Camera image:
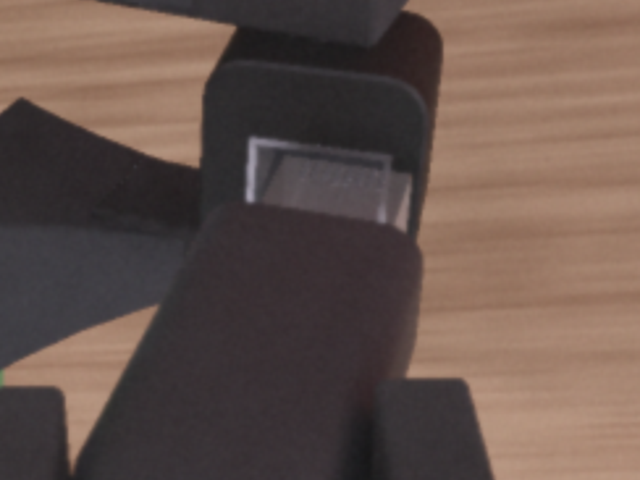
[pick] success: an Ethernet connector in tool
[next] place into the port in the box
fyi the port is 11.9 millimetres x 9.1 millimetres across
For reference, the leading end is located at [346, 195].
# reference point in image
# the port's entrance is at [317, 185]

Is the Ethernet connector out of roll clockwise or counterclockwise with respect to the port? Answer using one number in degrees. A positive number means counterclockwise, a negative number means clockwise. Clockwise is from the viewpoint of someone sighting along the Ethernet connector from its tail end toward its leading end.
0
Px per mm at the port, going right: 10.8
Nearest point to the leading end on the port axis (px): [313, 196]
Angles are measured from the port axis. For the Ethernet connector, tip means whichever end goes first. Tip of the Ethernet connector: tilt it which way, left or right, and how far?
3° to the left
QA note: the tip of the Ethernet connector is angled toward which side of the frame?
Right
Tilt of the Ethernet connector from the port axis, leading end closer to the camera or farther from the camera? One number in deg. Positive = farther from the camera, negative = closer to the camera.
-3
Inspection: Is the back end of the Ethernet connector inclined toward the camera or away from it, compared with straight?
The back end is inclined 3° away from the camera.
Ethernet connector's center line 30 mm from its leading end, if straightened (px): [291, 377]
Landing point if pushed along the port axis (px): [349, 184]
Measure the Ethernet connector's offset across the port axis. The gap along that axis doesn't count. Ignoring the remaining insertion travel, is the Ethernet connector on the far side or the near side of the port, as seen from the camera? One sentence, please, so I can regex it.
It is on the near side.
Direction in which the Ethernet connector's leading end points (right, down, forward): [0.27, -0.50, 0.82]
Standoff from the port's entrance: 2.1 mm
